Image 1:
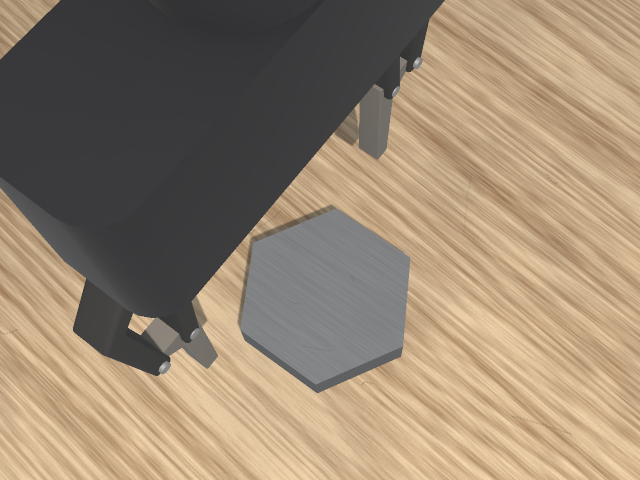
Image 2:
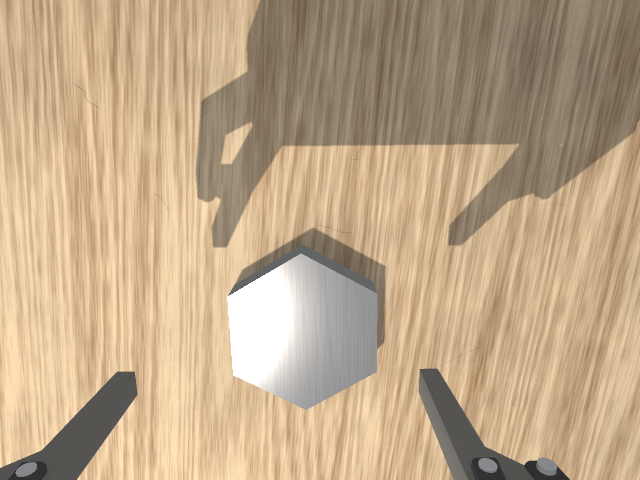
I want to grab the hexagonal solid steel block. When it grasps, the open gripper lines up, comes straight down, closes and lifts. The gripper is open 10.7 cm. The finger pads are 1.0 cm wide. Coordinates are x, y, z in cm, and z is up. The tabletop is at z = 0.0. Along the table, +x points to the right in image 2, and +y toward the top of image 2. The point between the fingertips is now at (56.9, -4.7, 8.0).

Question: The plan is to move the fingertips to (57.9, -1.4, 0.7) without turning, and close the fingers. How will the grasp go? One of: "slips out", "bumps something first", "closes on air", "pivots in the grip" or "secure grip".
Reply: slips out
